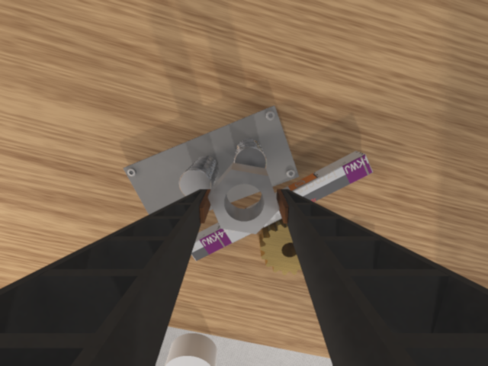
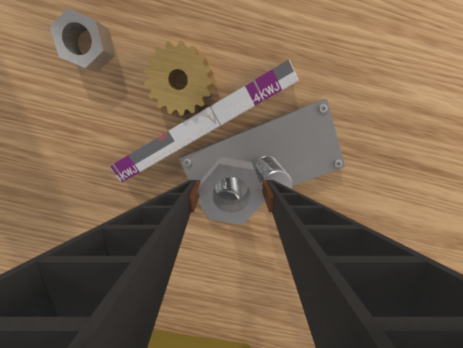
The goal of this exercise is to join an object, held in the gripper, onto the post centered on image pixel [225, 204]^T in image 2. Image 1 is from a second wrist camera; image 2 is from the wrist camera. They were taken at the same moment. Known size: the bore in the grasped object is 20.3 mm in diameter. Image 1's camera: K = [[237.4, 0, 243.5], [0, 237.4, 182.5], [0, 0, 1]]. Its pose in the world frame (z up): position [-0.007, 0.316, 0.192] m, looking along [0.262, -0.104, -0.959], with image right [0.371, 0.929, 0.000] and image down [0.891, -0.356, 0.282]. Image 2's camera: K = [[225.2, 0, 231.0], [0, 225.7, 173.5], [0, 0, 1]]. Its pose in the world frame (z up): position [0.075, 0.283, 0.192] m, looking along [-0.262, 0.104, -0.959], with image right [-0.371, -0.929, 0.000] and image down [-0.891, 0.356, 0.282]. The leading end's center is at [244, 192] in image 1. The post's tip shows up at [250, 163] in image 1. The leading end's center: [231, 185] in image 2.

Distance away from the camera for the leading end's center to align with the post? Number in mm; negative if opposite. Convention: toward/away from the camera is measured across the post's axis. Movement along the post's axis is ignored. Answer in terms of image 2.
15.7

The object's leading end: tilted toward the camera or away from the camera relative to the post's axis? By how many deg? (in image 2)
0°

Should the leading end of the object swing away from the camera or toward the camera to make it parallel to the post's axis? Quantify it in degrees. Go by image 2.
0°

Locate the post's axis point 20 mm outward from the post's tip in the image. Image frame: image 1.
[251, 171]

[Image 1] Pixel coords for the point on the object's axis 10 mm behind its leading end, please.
[244, 198]

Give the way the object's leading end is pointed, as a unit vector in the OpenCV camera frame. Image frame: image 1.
[0.00, -0.28, 0.96]

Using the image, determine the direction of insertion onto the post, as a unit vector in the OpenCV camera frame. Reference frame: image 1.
[0.00, -0.28, 0.96]

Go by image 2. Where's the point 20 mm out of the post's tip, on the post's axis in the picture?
[225, 219]

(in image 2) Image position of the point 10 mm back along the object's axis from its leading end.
[231, 190]

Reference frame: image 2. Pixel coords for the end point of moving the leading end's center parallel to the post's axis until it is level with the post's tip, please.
[231, 181]

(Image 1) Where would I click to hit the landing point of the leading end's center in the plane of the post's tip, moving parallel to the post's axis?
[244, 189]
